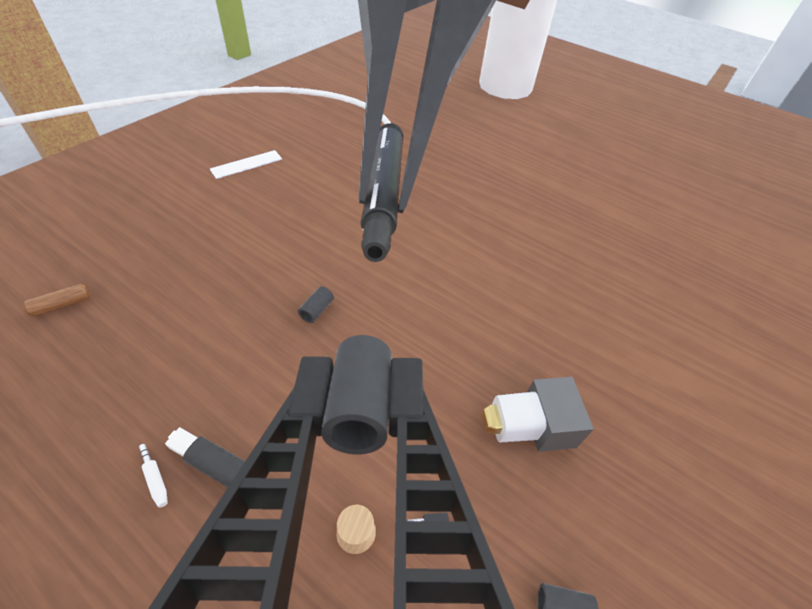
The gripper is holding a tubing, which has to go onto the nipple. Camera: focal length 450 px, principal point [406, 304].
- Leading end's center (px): [364, 354]
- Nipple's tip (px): [374, 252]
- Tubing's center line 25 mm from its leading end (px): [355, 430]
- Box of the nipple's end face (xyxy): [363, 242, 386, 262]
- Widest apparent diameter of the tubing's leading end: 55 px
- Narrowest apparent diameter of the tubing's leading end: 39 px
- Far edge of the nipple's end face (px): [373, 261]
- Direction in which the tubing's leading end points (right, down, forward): [0.02, -0.62, 0.79]

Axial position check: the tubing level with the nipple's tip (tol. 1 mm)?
No
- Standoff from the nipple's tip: 46.3 mm
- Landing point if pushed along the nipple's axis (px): [376, 259]
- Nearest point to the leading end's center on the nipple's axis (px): [362, 346]

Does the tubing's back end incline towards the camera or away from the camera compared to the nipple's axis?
Towards

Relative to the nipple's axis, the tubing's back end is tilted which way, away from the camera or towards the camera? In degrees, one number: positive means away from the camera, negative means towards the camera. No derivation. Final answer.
-1.8

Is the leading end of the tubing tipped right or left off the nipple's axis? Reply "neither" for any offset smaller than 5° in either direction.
neither

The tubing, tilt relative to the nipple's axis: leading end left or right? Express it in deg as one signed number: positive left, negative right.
0.0

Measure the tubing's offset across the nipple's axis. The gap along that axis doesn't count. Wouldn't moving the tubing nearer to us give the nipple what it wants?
Yes

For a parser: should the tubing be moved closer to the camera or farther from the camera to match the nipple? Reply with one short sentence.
It should be moved closer to the camera.
